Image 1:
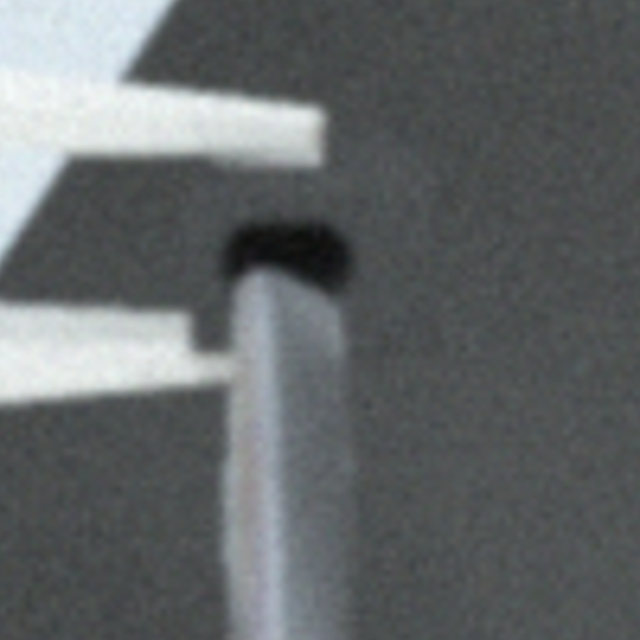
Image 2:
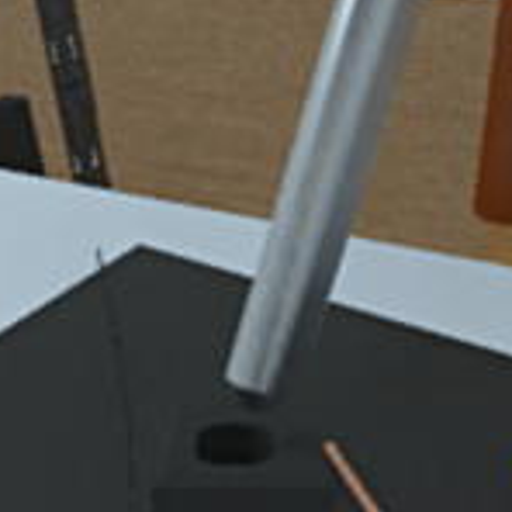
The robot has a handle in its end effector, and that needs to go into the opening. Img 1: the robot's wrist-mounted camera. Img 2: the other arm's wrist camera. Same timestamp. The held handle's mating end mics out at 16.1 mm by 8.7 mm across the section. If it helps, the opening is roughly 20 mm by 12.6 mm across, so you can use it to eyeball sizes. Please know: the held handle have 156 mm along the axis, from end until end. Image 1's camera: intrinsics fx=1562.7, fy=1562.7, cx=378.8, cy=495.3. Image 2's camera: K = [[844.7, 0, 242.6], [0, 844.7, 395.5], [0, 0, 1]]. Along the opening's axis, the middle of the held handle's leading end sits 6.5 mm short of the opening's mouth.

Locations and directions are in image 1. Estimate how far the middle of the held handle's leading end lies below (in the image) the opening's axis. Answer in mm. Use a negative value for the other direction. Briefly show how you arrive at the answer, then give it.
Leading end at [288, 296], opening at [286, 262]
Gap along the axis ≈ 6.5 mm
Pushed straight in, it lands at [288, 286]
Its miss has a component of 23.9 px toward the bottom of the picture
Scale that way ≈ 6.65 px/mm
Offset = 23.9 / 6.65 = 3.6 mm
So: +3.6
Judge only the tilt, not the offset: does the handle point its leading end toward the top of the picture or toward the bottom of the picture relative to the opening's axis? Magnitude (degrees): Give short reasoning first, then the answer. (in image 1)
Leading end at [288, 296]
50 mm back along its center line: [291, 502]
If it were straight, that would be at [286, 395]
The difference has a component of 113.0 px toward the bottom of the picture
At about 8.09 px/mm, that's 113.0 / 8.09 = 14.0 mm
Its tail end leans asin(14.0 / 50) = 16° that way, so its leading end points toward the top of the picture
So: Up, 16 deg
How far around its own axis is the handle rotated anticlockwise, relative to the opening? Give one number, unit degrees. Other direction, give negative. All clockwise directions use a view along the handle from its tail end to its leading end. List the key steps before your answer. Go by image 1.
Across its leading end, its midline runs from [260, 281] to [316, 311]
Matched to the opening, that would run from [255, 296] to [321, 296]
So it's rolled about 31° clockwise
So: -31
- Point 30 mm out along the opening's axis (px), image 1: [285, 310]
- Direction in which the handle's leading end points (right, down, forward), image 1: [-0.05, -0.59, 0.80]
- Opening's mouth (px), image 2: [234, 442]
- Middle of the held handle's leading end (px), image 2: [257, 404]
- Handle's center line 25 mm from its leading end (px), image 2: [304, 252]
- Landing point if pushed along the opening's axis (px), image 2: [256, 442]
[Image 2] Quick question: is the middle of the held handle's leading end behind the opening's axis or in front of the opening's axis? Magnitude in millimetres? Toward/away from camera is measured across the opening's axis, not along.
Behind, 0.3 mm
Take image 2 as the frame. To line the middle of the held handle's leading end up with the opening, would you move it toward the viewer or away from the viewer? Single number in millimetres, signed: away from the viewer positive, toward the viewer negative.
-0.3
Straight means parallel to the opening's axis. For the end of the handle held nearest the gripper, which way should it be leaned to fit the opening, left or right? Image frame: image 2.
left
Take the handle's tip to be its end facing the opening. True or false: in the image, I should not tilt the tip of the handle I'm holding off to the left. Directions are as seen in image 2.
True
